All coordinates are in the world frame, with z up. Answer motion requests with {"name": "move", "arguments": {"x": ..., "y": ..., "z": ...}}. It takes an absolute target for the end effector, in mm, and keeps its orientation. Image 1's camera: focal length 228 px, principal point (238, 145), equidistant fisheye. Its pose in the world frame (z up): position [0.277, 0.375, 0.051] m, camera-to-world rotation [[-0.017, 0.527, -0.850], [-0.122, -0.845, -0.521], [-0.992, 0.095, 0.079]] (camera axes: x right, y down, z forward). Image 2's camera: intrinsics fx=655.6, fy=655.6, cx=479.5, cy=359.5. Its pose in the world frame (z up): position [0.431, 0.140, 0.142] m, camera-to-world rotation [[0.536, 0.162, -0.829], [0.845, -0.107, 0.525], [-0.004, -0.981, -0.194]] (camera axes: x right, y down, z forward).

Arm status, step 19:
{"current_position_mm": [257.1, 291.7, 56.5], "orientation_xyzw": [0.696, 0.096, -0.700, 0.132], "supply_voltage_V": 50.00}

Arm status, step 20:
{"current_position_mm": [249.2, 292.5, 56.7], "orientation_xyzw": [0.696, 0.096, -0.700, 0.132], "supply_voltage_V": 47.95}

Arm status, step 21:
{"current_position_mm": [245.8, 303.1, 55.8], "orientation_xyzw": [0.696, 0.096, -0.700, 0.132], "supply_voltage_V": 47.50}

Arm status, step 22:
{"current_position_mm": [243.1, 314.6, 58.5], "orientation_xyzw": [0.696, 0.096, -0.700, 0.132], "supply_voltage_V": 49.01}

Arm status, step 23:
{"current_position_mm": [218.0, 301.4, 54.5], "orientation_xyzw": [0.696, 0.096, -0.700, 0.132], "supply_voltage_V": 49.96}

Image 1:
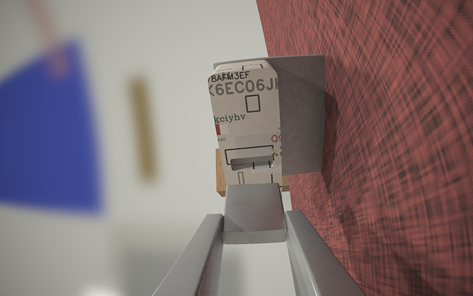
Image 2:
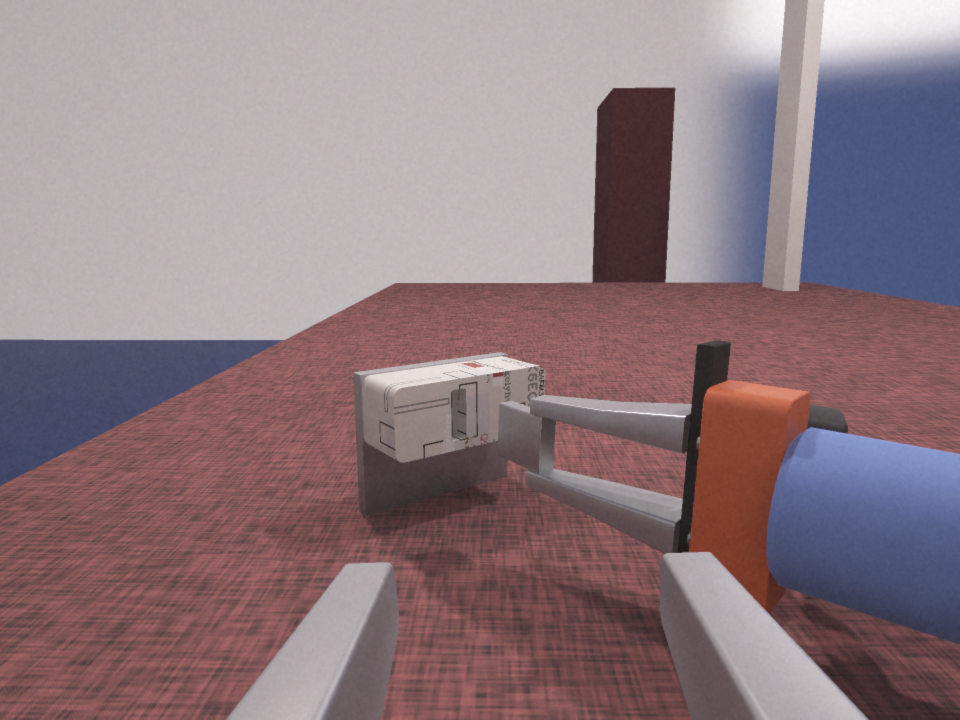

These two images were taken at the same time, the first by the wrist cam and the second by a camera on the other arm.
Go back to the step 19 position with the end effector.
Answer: {"name": "move", "arguments": {"x": 257.1, "y": 291.7, "z": 56.5}}
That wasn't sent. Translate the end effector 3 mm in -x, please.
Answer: {"name": "move", "arguments": {"x": 215.0, "y": 301.4, "z": 54.5}}
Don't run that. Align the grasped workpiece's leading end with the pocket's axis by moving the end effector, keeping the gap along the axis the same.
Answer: {"name": "move", "arguments": {"x": 218.3, "y": 296.9, "z": 54.6}}
